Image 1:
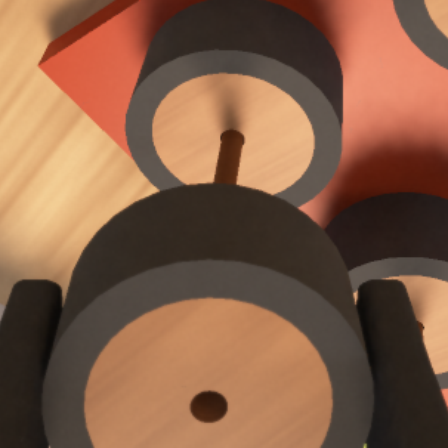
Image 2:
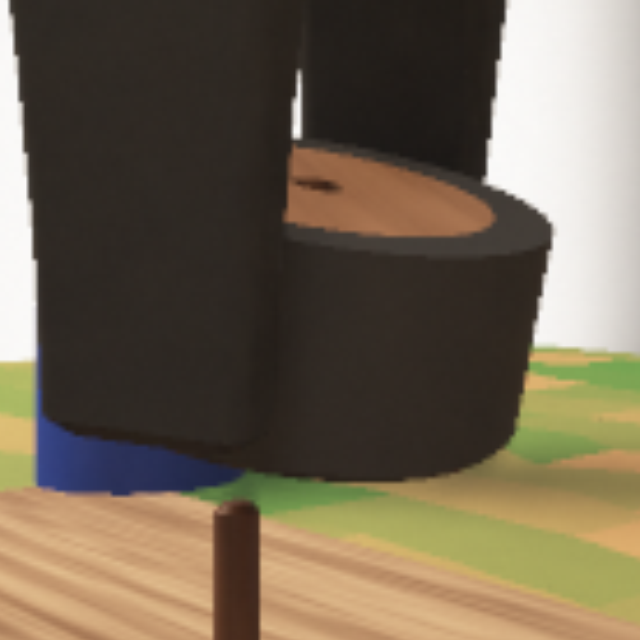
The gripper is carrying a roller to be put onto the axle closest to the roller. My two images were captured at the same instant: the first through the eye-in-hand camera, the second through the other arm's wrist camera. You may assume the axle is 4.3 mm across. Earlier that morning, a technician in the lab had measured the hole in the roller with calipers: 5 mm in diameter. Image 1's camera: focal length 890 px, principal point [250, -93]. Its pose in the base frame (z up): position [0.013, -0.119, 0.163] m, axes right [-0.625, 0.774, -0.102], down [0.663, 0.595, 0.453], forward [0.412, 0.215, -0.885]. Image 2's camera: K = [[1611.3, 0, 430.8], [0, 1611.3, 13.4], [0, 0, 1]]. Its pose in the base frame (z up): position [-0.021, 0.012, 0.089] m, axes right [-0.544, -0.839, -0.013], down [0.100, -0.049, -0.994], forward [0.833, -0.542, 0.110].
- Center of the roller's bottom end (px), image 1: [210, 309]
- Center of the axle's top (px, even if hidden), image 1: [208, 275]
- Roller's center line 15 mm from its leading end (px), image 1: [209, 383]
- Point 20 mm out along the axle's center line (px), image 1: [188, 387]
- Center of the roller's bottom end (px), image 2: [283, 387]
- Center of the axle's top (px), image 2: [237, 501]
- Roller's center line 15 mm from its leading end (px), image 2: [311, 229]
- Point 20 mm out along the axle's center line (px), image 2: [237, 285]
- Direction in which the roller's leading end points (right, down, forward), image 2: [-0.18, 0.98, 0.10]
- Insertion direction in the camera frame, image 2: [0.01, 0.99, -0.11]
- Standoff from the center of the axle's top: 0.0109 m
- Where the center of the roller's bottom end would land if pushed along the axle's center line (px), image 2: [283, 508]
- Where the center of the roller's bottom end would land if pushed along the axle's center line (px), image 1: [220, 252]
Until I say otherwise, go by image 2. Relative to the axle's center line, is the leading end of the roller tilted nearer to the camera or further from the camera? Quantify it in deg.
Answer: Further, 13.0°
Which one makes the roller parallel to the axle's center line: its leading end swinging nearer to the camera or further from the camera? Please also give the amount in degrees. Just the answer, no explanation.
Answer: Nearer, 13.0°
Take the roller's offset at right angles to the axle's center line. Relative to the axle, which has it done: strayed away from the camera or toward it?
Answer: toward
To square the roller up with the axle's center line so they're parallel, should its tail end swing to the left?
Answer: Yes
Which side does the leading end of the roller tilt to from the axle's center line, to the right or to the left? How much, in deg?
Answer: Left, 9.7°
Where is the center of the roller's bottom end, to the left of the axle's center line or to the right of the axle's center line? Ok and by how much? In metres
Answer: Right, 0.0043 m
